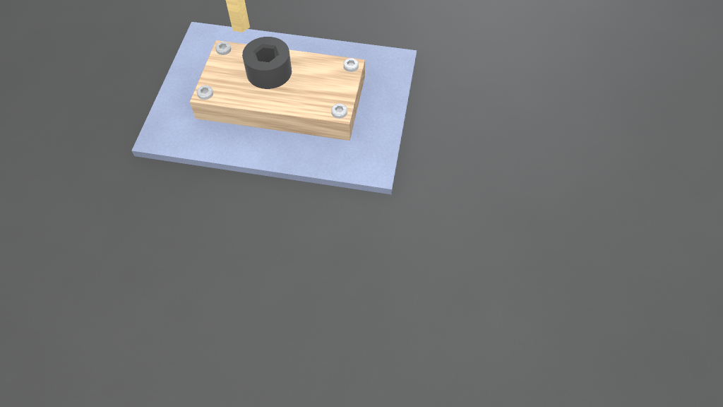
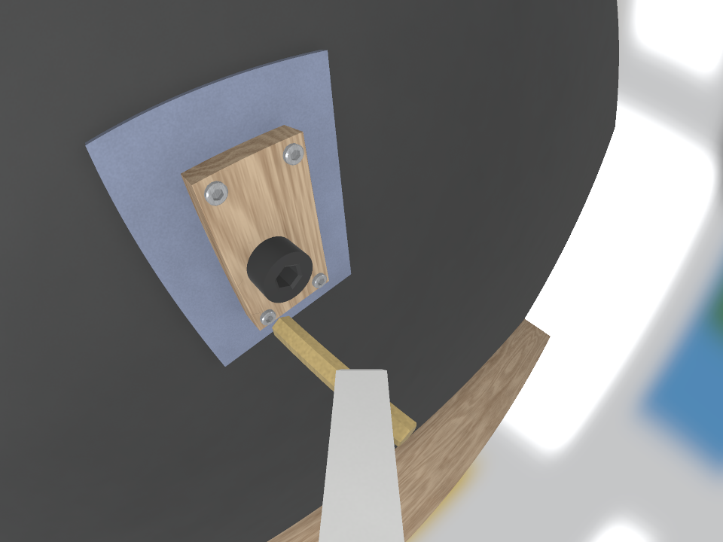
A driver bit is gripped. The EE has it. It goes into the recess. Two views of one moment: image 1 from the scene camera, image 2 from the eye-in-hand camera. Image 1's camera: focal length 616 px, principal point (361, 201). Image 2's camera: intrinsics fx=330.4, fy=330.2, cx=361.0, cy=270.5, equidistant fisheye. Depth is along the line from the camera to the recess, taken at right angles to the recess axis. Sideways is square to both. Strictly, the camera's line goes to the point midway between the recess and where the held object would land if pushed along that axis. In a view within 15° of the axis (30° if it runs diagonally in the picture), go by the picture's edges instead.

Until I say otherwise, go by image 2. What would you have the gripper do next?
Tilt the driver bit's back end 3° toward the bottom of the picture, pivoting on its tip. Twist it 5° anticlockwise, as seen from its back end. Shift the driver bit 14 mm toward the top of the picture and 10 mm nearer to the camera. Then push it straight in.
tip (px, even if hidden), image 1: (240, 26)
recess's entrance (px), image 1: (265, 53)
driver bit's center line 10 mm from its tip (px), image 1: (237, 8)
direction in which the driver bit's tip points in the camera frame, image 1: [-0.01, 0.49, 0.87]
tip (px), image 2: (280, 324)
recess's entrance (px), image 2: (289, 278)
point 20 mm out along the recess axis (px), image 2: (326, 312)
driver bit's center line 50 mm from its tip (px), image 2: (387, 419)
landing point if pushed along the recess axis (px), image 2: (274, 318)
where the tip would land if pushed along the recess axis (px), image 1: (242, 32)
